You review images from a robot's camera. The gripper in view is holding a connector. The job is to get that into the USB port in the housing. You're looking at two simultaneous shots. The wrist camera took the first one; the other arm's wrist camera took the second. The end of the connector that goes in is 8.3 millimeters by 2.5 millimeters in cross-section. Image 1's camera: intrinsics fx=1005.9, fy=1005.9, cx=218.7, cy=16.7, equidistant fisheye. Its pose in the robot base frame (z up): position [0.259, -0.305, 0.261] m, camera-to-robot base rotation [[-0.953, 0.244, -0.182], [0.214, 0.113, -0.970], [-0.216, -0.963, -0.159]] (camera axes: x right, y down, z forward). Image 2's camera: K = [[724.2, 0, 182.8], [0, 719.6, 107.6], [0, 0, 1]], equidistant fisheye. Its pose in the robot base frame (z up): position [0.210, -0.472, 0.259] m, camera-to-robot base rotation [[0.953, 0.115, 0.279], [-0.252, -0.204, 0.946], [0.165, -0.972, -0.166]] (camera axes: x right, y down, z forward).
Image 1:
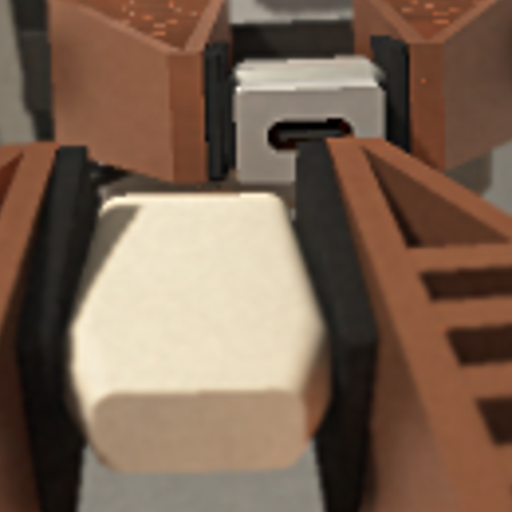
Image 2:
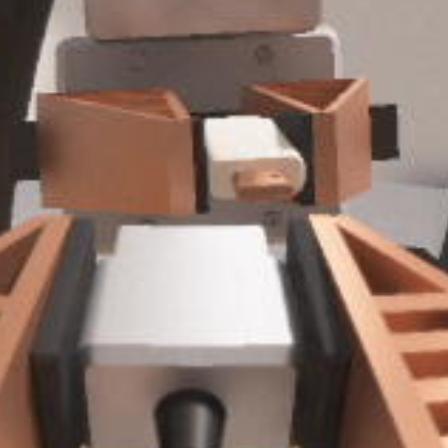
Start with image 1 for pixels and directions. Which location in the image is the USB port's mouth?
[310, 135]
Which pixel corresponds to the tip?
[193, 205]
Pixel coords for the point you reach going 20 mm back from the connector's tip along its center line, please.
[195, 300]
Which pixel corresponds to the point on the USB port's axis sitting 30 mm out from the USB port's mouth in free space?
[324, 192]
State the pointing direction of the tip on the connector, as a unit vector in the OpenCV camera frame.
[-0.03, -0.12, 0.99]
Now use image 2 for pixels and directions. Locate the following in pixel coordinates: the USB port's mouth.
[190, 265]
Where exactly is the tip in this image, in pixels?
[266, 193]
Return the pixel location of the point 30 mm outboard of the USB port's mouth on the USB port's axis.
[190, 161]
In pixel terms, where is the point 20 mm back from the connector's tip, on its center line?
[244, 153]
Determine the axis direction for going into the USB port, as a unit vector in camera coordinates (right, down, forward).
[-0.01, 0.31, -0.95]
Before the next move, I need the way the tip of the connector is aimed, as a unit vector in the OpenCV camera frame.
[0.07, 0.22, -0.97]
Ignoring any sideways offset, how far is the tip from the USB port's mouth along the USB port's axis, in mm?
23.3 mm
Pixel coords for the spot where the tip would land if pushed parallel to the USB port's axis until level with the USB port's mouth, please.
[286, 281]
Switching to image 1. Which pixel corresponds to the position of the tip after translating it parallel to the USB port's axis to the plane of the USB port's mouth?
[211, 158]
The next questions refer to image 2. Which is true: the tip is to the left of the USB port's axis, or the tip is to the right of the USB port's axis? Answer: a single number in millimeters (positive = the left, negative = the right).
-10.1
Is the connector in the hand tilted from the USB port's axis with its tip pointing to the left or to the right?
Right
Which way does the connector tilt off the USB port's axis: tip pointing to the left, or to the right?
Right
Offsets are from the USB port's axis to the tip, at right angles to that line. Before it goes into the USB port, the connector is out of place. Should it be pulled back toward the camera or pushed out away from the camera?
Pulled back
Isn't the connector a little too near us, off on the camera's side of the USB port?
No
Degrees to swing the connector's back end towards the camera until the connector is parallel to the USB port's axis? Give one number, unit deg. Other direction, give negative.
5
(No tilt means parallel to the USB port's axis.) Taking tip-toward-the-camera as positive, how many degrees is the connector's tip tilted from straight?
5 degrees
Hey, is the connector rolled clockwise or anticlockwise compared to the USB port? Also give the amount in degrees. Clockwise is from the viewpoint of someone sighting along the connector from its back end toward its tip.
2° clockwise
